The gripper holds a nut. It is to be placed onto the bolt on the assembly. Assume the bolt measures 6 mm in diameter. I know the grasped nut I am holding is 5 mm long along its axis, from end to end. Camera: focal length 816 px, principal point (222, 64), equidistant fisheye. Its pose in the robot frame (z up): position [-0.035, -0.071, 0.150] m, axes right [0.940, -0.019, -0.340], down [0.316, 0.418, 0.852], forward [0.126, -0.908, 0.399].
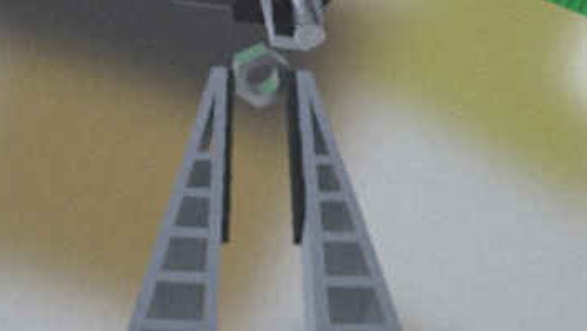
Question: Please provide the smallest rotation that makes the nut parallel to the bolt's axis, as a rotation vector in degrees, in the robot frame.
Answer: [16, -2, 4]
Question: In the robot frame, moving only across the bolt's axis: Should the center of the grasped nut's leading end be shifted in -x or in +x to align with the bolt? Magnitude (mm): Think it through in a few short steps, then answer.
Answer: Move right ≈ 10.4 mm, along [0.91, 0.03, -0.42]
Move away from the camera ≈ -0.7 mm, along [0.41, -0.22, 0.88]
x: 10.4 × 0.91 + -0.7 × 0.41 = 9.2 mm
=> 9.2 mm +x
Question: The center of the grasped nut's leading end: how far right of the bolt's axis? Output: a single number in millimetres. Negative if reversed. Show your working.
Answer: Leading end at (257, 69), bolt at (309, 36)
Gap along the axis ≈ 8.7 mm
Pushed straight on, it lands at (257, 42)
Its miss has a component of 52.8 px left
Scale that way ≈ 5.06 px/mm
Offset = 52.8 / 5.06 = 10.4 mm
=> -10.4
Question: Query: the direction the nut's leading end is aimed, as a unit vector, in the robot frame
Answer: [-0.14, -0.99, 0.06]
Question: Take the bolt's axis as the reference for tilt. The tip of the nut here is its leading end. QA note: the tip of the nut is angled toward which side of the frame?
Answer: Left
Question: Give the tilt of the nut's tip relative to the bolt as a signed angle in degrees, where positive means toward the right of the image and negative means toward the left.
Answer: -10°
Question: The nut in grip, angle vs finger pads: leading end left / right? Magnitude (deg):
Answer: 9 degrees left
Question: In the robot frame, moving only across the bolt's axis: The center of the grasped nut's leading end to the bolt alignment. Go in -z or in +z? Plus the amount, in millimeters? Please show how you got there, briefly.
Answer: Move right ≈ 10.4 mm, along [0.91, 0.03, -0.42]
Move away from the camera ≈ -0.7 mm, along [0.41, -0.22, 0.88]
z: 10.4 × -0.42 + -0.7 × 0.88 = -5.0 mm
=> 5.0 mm -z
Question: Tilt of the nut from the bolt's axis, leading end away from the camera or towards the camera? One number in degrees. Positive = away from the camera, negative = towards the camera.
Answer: +13
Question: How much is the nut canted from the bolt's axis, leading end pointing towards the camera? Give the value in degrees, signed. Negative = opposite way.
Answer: -13
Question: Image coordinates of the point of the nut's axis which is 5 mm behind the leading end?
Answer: (262, 80)
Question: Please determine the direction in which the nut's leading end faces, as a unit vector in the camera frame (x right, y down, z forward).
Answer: [-0.13, -0.41, 0.90]
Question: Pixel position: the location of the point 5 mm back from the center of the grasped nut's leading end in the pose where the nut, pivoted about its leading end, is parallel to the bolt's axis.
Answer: (257, 86)
